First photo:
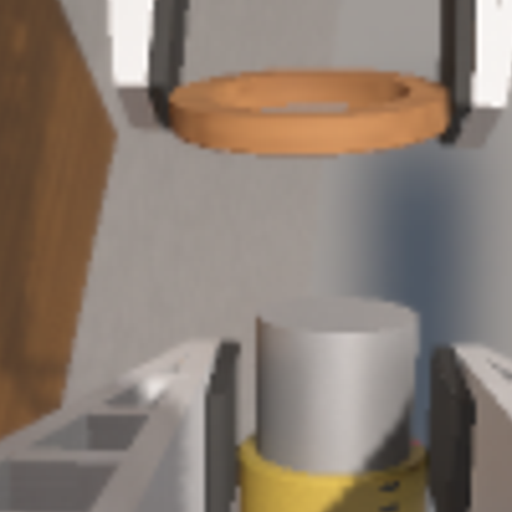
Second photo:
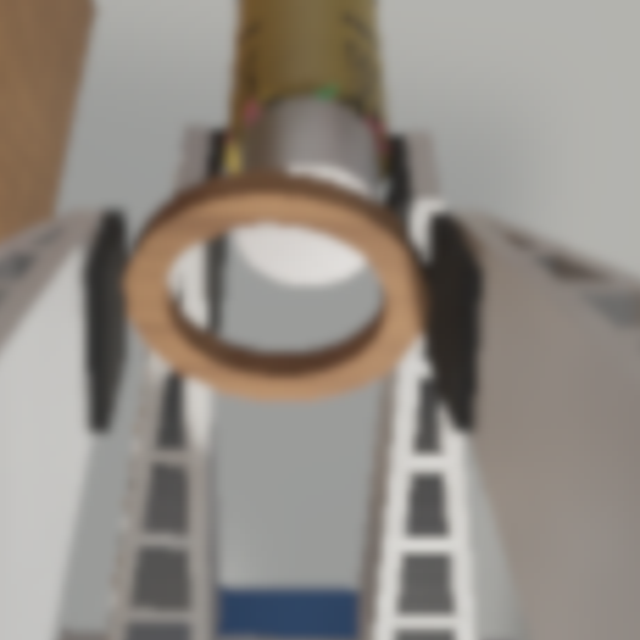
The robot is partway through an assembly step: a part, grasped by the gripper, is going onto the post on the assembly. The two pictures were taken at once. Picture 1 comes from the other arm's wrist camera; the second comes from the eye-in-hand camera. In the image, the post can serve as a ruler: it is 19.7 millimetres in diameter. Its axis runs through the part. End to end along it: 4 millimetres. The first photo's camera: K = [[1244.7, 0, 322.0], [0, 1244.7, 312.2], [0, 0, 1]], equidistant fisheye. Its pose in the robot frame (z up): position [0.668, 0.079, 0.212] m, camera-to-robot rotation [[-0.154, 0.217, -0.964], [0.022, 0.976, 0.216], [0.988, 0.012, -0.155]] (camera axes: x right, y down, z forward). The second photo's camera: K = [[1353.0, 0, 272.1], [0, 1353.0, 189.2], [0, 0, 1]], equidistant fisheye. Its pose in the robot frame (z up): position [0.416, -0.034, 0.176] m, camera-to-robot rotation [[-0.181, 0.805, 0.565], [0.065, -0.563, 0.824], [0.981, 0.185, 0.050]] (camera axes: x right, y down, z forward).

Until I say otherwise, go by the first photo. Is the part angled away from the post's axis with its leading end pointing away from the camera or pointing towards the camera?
away
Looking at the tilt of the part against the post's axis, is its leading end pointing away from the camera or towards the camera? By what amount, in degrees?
8 deg away
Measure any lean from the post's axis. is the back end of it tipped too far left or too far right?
left
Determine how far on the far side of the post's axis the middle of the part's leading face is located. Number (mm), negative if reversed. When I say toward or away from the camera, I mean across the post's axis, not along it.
8.7
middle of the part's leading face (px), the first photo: (309, 124)
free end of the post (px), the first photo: (336, 313)
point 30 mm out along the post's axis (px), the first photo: (343, 66)
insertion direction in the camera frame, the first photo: [-0.02, 0.97, 0.22]
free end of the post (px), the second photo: (308, 227)
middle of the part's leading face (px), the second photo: (277, 279)
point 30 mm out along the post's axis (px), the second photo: (308, 380)
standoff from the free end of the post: 22.3 mm
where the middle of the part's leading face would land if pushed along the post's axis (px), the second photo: (280, 172)
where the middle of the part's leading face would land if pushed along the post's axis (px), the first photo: (305, 298)
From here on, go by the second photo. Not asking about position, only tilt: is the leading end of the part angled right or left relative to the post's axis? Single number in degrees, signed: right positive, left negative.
2
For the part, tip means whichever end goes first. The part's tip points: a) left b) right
b
